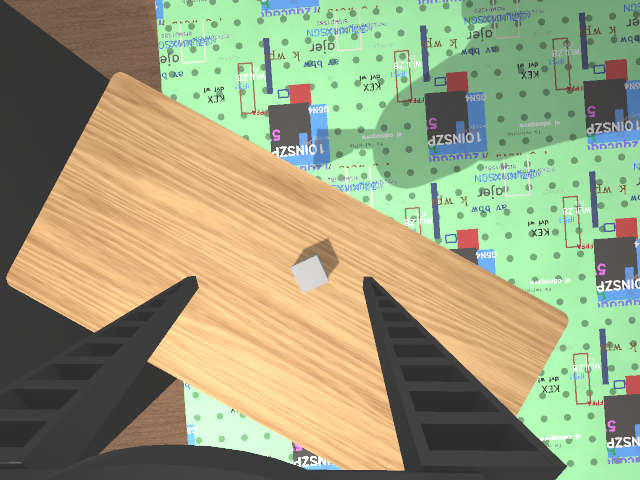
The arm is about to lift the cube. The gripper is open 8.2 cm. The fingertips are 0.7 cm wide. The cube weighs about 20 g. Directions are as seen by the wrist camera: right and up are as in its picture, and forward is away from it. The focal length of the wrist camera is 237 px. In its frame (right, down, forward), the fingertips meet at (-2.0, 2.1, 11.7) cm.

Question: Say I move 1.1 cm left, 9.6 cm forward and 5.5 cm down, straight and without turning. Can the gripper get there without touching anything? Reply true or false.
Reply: true

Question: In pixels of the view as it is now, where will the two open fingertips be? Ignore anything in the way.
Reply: (240, 324) and (331, 324)

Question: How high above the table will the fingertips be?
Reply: 4.6 cm

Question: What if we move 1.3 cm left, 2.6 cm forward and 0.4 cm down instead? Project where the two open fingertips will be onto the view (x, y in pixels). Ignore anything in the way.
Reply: (198, 280) and (333, 280)

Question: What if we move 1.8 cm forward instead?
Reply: (213, 276) and (357, 276)

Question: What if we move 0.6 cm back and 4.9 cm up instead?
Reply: (191, 179) and (365, 178)

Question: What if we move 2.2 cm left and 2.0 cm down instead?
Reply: (152, 323) and (318, 323)

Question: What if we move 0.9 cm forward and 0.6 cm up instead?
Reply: (206, 268) and (360, 268)

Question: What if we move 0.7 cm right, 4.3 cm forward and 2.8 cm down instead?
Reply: (240, 311) and (361, 311)

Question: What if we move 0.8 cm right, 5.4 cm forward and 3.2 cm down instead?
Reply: (247, 312) and (360, 313)

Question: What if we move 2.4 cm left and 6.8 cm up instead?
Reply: (148, 145) and (313, 144)
